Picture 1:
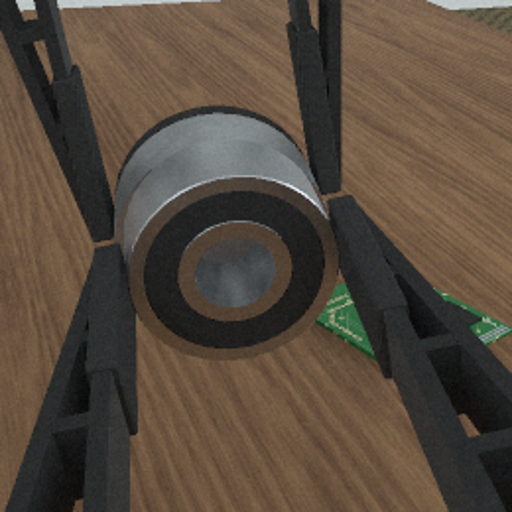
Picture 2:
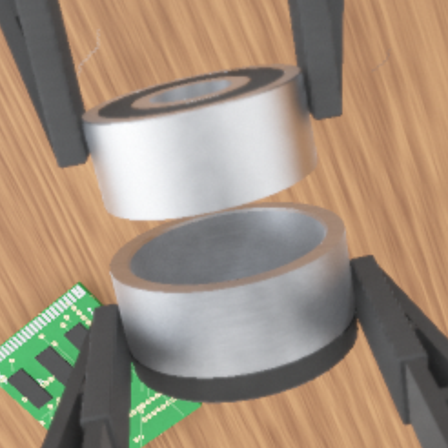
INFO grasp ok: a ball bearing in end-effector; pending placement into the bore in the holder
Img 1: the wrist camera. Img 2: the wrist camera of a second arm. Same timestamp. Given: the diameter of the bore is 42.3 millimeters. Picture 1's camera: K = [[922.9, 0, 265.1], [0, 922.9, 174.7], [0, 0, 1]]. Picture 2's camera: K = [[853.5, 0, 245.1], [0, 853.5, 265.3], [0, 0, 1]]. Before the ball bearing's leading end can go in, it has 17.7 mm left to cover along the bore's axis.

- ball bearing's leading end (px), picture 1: (223, 230)
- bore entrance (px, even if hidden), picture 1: (223, 243)
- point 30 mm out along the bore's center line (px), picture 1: (237, 313)
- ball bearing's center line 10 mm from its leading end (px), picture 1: (230, 254)
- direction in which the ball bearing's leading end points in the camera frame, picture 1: [-0.17, -0.42, 0.89]
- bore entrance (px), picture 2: (226, 242)
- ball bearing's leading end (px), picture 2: (211, 180)
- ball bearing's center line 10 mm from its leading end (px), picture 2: (199, 130)
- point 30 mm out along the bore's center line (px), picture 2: (200, 104)
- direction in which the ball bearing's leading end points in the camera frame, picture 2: [0.20, 0.91, 0.35]
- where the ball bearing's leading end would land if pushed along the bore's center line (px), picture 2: (227, 264)
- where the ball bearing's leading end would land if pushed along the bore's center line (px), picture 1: (216, 194)

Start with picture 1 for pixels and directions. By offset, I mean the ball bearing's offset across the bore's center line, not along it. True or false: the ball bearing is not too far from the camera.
True

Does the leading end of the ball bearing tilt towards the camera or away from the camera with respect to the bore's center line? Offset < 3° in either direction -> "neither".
neither
